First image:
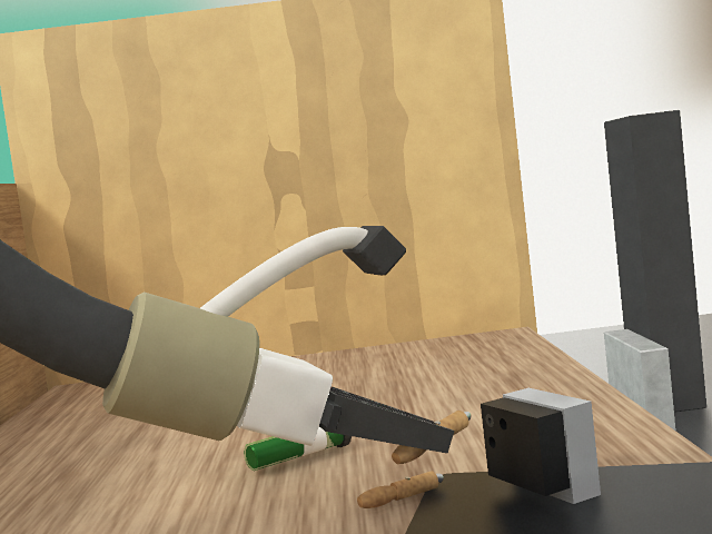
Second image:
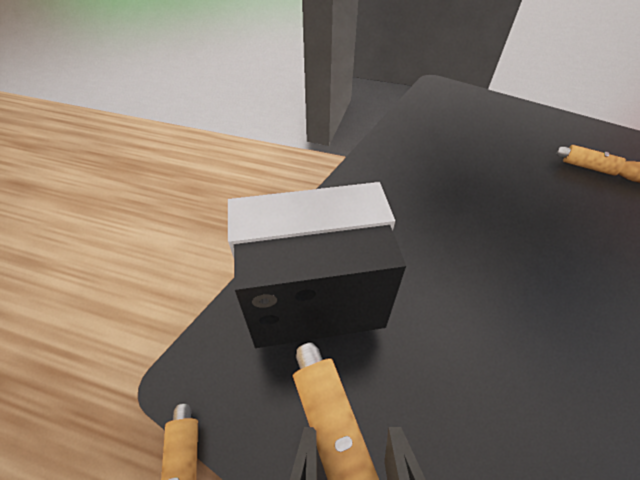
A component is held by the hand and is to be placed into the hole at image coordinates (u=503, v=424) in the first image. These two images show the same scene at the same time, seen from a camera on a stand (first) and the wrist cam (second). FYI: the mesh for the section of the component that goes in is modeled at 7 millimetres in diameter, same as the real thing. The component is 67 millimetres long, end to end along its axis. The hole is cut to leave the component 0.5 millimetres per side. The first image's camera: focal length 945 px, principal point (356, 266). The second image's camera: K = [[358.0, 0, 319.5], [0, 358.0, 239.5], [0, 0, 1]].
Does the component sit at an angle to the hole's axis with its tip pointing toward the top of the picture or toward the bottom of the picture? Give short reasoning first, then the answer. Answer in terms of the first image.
Tip at (468, 414)
50 mm back along its center line: (415, 446)
If it were straight, that would be at (403, 432)
The difference has a component of 17.2 px toward the bottom of the picture
At about 1.63 px/mm, that's 17.2 / 1.63 = 10.6 mm
Its back end leans asin(10.6 / 50) = 12° that way, so its tip points toward the top of the picture
=> up

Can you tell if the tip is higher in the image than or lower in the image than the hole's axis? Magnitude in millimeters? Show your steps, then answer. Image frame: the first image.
Tip at (468, 414), hole at (503, 424)
Gap along the axis ≈ 24.4 mm
Pushed straight in, it lands at (498, 406)
Its miss has a component of 18.0 px toward the top of the picture
Scale that way ≈ 1.53 px/mm
Offset = 18.0 / 1.53 = 11.8 mm
=> 11.8 mm higher

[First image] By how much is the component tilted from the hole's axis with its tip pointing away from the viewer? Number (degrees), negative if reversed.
+9
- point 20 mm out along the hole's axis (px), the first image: (478, 431)
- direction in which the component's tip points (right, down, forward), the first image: [0.73, -0.30, 0.61]
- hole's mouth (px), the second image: (305, 295)
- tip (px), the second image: (304, 346)
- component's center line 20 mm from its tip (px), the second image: (329, 414)
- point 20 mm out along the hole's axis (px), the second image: (313, 346)
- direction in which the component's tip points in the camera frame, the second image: [-0.36, -0.81, 0.46]
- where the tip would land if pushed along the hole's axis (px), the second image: (295, 279)

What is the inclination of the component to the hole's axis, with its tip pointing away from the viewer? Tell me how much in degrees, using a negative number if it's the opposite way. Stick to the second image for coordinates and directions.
-10
